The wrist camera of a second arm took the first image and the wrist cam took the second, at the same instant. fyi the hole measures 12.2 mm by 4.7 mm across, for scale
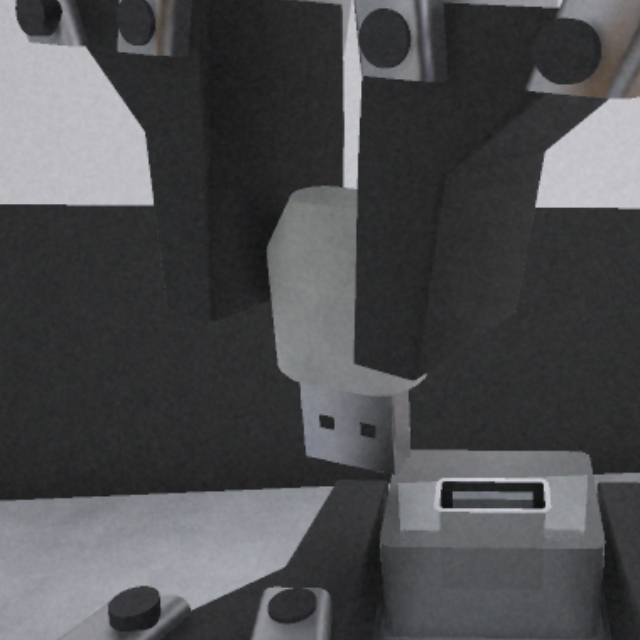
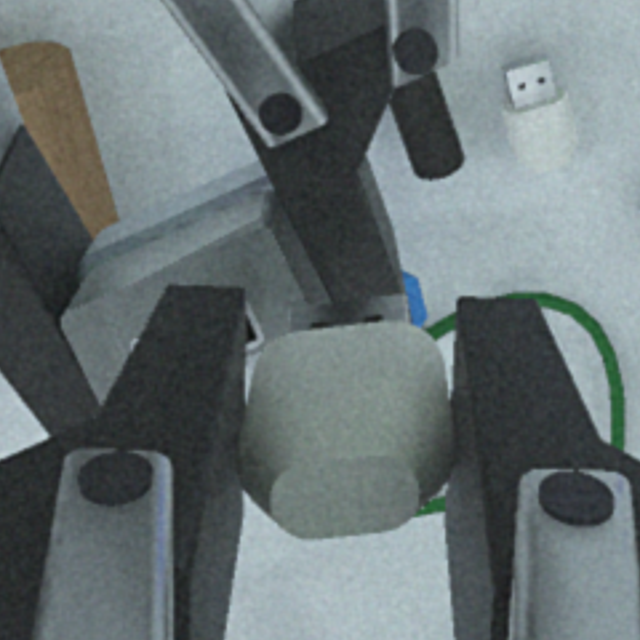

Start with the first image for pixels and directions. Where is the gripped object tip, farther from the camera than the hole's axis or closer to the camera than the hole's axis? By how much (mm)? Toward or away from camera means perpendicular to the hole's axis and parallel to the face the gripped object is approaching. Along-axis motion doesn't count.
Farther, 5.2 mm
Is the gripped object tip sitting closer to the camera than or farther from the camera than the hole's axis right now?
Farther
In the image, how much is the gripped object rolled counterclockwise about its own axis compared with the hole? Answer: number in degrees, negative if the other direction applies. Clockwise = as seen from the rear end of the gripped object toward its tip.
-17
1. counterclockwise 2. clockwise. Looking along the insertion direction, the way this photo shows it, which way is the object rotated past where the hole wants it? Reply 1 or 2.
2
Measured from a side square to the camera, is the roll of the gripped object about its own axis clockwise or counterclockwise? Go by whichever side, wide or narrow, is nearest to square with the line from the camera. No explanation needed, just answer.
Clockwise
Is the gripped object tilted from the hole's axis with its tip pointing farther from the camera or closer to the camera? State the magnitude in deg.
0 degrees
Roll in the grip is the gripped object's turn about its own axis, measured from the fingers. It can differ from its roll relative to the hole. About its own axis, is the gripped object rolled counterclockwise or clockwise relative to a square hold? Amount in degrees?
Counterclockwise, 9 degrees
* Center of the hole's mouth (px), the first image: [492, 495]
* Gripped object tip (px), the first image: [358, 455]
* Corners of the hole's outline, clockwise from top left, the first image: [442, 481], [543, 482], [545, 509], [439, 508]
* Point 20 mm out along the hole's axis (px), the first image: [493, 345]
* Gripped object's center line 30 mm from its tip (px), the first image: [344, 222]
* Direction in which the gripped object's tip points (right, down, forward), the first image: [-0.01, 0.93, 0.36]
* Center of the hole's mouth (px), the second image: [196, 342]
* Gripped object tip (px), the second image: [350, 320]
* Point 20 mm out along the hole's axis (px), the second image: [166, 436]
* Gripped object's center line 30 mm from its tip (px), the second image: [345, 477]
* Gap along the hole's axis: 2.8 mm
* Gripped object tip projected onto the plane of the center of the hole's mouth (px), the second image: [350, 309]
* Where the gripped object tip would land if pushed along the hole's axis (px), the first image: [359, 475]
